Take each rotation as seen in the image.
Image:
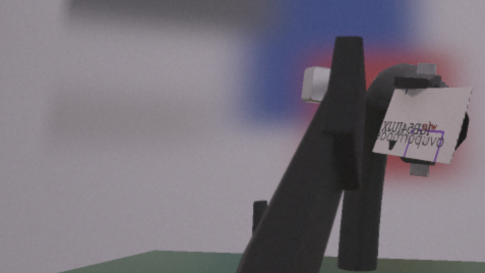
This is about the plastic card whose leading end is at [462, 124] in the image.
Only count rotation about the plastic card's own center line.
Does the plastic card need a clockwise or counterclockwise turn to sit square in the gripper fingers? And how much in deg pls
counterclockwise, 18 deg
